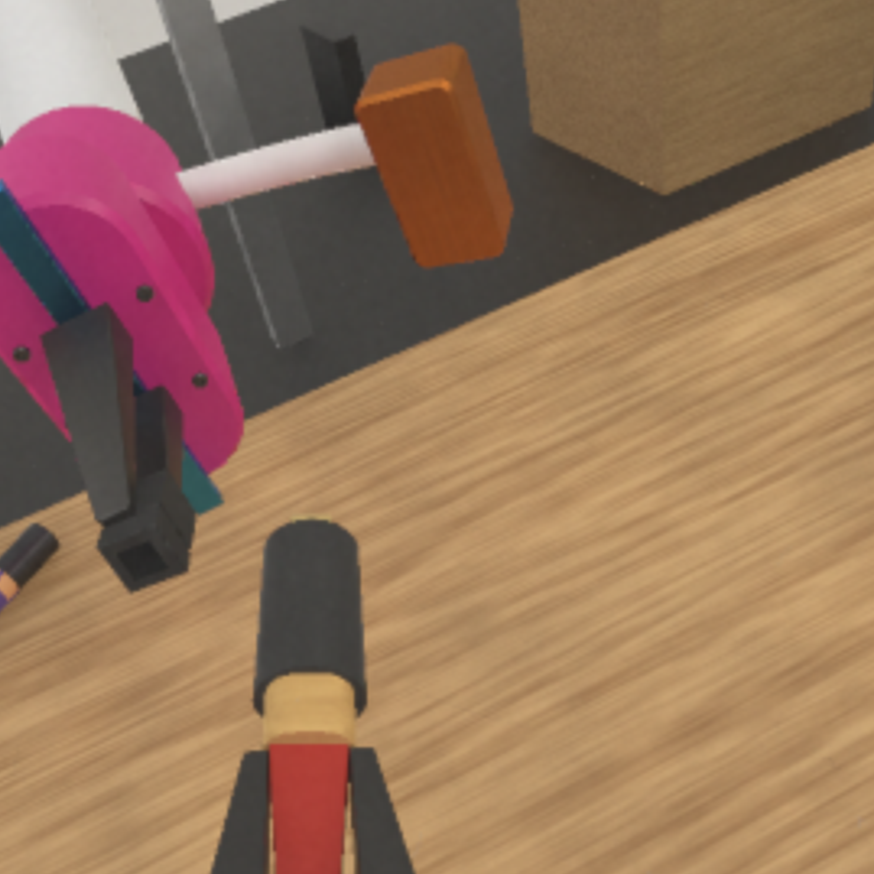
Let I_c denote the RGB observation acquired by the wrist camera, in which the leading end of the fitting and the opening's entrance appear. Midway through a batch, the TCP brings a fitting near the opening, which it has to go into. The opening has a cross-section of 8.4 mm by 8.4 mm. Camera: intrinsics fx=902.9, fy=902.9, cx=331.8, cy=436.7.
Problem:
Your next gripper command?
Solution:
Swing the fitting's back end 3° towards the camera, pivoting on its tip. Twist it 23° counterclockwise, as seen from its back end. Move the fitting 33 mm left and 29 mm away from the camera. Then push it straight in.

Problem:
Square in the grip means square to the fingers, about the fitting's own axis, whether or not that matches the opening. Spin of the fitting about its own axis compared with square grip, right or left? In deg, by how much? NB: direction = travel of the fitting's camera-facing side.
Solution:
Unclear from this view: probably between 13° left and 16° right. I'd look again from closer, or from another side.

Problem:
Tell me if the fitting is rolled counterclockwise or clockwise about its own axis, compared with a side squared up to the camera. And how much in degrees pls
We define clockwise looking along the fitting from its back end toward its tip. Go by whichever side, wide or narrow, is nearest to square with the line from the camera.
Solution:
Can't tell exactly from this view: somewhere between 19° clockwise and 10° counterclockwise. I'd look again from closer, or from another side.

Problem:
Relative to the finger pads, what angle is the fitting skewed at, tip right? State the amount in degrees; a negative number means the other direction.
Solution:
2
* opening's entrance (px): [142, 561]
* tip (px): [311, 530]
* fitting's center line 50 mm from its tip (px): [309, 761]
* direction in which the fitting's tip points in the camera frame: [-0.01, -0.56, 0.83]
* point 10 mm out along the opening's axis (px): [135, 591]
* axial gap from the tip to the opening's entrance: 21 mm
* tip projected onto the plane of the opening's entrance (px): [309, 467]
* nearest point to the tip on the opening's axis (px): [127, 629]
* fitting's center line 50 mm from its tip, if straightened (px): [318, 748]
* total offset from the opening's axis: 44 mm
